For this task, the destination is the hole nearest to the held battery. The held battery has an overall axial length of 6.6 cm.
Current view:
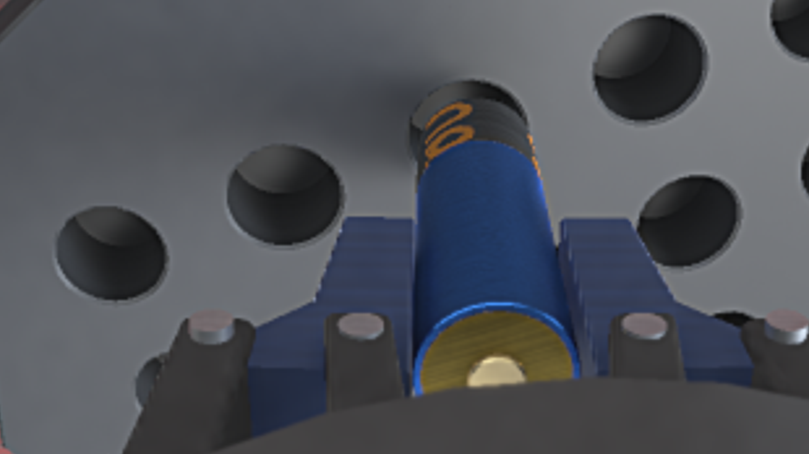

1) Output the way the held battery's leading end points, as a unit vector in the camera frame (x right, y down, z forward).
[0.01, -0.31, 0.95]
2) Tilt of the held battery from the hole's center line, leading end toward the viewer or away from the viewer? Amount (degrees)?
Away, 8°
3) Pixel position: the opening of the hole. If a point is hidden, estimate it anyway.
(467, 135)
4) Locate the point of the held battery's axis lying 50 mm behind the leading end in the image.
(490, 308)
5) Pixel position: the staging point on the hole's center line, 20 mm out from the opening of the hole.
(487, 195)
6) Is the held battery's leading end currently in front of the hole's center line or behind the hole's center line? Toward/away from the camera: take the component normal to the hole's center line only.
In front
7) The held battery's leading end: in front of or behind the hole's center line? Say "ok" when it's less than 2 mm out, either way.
ok
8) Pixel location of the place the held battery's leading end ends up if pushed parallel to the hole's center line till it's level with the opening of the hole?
(467, 129)
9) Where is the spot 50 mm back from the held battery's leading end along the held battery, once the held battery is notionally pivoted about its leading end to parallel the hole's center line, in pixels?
(540, 341)
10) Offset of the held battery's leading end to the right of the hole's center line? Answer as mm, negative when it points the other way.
0.4
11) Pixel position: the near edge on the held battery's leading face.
(458, 99)
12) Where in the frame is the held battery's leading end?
(475, 151)
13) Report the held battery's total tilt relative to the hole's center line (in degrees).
9°
